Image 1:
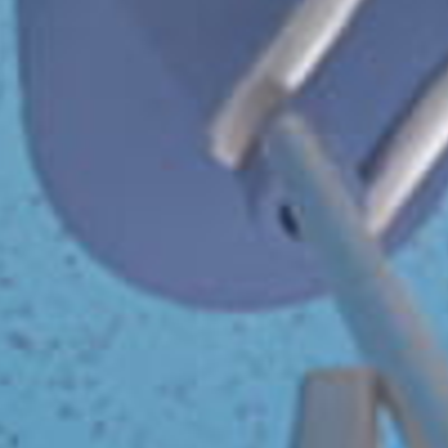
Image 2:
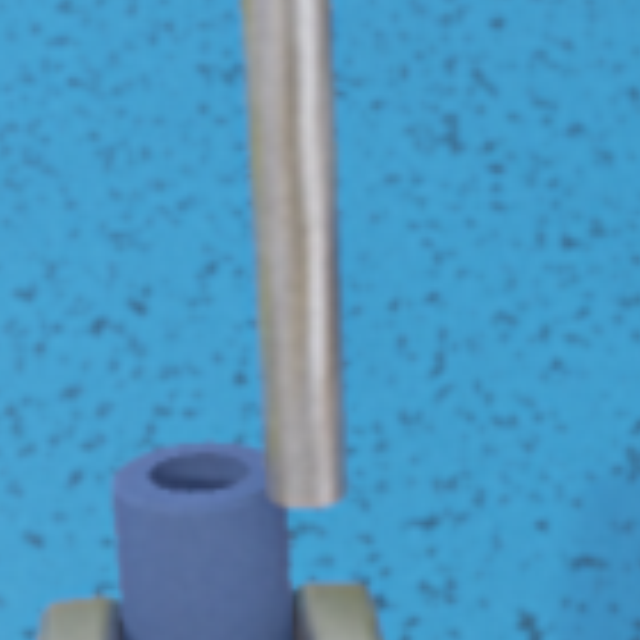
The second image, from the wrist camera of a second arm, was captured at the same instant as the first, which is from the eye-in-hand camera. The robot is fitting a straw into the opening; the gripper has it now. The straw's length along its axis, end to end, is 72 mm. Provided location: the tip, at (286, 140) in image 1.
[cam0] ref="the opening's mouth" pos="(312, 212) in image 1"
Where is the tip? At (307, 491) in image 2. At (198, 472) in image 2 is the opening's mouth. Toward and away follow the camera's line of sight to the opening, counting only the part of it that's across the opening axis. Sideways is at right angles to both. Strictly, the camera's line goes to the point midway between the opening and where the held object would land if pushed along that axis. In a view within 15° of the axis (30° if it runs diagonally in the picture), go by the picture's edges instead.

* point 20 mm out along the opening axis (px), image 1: (352, 290)
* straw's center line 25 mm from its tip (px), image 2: (289, 78)
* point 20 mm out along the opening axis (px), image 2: (178, 158)
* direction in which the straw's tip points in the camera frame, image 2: [0.05, 0.94, 0.33]
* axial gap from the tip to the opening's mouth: 0.2 mm
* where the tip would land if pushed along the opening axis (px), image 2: (307, 493)
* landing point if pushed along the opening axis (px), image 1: (286, 139)

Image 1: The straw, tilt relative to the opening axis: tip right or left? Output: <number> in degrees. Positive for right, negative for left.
0

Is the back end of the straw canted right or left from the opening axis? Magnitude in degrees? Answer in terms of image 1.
0°

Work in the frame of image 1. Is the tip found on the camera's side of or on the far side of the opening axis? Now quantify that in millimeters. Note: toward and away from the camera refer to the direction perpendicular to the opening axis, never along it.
camera's side, 7.8 mm

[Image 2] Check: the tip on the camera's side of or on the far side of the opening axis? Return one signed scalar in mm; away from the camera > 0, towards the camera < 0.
-4.2

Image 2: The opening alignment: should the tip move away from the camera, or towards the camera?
away
